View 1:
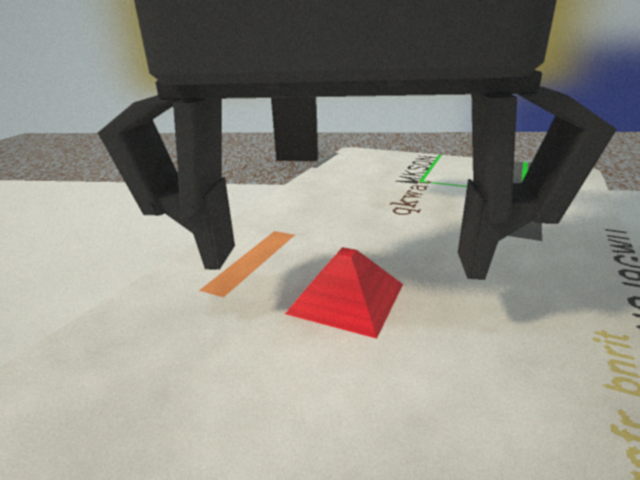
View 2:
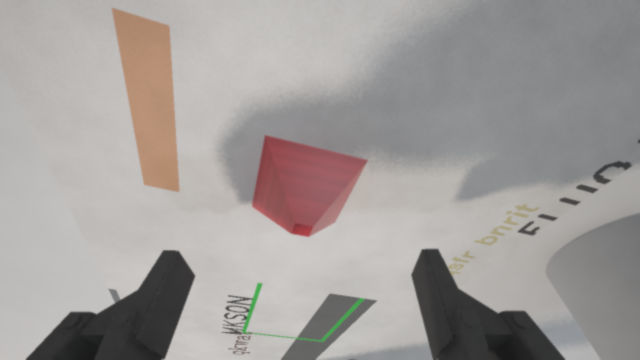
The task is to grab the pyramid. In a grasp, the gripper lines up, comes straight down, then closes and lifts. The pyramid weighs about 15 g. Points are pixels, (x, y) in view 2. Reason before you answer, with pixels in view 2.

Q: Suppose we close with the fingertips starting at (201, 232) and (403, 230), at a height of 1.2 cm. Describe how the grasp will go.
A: Way in: clear.
The fingers overlap it by 0.8 cm from their tips.
They meet a corner or a slope.
That's too steep for friction to hold.
Answer: It slips out of the fingers as they lift.
